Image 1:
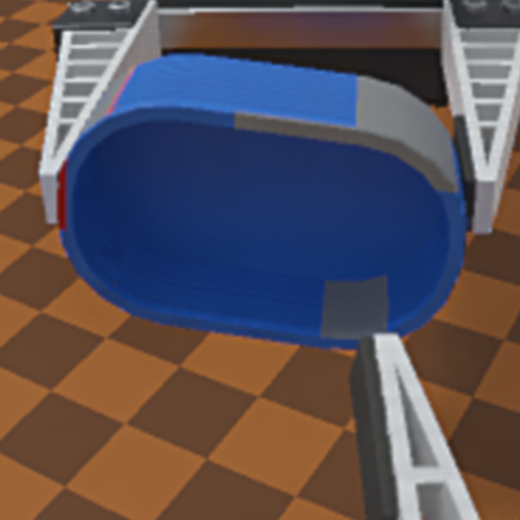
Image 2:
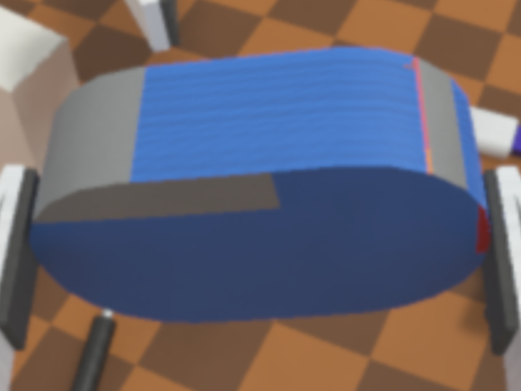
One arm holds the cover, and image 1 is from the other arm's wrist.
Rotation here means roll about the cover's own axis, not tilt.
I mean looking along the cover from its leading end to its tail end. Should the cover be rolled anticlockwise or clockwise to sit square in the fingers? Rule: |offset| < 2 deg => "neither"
Anticlockwise
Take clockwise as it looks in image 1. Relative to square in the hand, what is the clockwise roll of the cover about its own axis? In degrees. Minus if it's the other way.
8
